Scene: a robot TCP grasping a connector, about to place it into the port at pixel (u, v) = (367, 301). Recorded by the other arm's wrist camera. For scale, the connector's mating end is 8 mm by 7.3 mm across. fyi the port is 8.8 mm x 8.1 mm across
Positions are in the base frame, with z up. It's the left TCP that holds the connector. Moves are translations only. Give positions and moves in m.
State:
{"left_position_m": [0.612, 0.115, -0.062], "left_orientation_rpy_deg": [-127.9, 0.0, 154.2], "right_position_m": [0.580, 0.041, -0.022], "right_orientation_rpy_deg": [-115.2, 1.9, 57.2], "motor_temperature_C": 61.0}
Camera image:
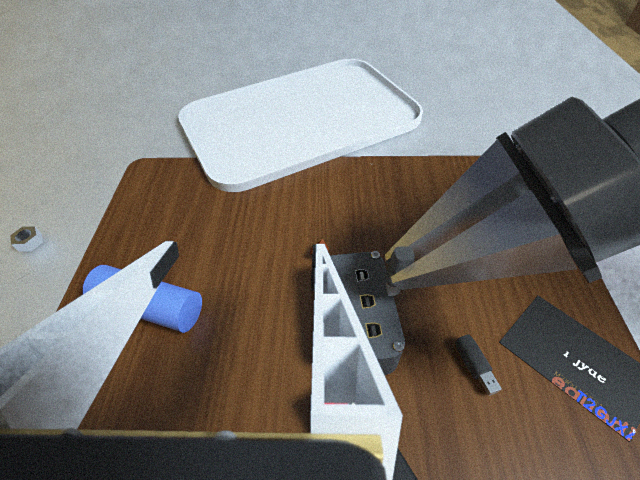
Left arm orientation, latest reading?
[-127.9, 0.0, 154.2]
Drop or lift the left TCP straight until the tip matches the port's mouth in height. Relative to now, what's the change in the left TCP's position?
[0.000, 0.000, -0.011]
